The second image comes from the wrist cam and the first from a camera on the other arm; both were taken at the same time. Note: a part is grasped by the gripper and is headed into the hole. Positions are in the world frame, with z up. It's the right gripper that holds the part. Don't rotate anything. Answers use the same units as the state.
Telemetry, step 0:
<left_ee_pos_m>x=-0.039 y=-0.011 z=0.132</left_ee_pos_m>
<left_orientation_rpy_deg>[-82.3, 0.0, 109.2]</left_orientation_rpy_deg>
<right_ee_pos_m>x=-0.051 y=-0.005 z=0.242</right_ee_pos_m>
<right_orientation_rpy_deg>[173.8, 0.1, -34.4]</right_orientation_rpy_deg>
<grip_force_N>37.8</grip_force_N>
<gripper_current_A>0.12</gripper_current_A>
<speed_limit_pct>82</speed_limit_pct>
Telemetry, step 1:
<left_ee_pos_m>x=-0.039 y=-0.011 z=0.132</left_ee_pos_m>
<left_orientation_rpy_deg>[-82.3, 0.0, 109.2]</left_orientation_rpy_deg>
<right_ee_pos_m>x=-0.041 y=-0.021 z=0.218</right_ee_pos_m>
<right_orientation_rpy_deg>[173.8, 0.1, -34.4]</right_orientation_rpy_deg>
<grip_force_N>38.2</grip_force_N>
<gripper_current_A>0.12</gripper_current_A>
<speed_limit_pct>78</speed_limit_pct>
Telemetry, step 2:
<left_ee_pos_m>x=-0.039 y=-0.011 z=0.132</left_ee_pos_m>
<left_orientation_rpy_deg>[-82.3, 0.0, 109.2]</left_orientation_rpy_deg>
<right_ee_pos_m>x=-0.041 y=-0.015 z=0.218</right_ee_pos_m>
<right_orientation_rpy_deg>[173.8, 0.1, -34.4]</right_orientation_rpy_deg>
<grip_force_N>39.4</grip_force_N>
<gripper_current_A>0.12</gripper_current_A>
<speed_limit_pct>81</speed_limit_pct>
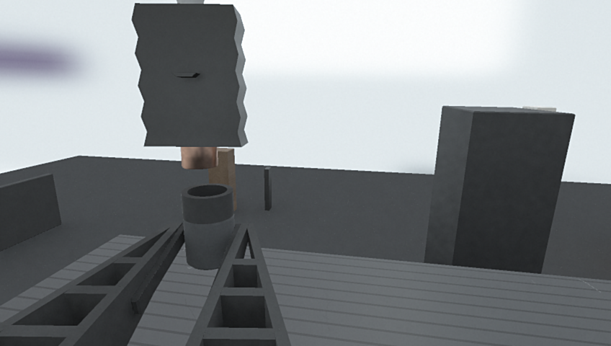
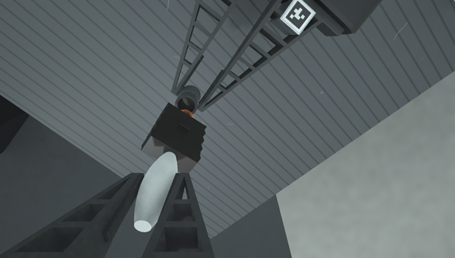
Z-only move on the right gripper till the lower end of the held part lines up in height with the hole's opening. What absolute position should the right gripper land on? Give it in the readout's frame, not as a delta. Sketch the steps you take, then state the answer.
Now at x=-0.041 y=-0.015 z=0.218
Move by x=0.000 y=0.000 z=-0.007
x: -0.041 + 0.000 = -0.041
y: -0.015 + 0.000 = -0.015
z: 0.218 - 0.007 = 0.211
Answer: x=-0.041 y=-0.015 z=0.211
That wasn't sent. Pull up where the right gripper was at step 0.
x=-0.051 y=-0.005 z=0.242
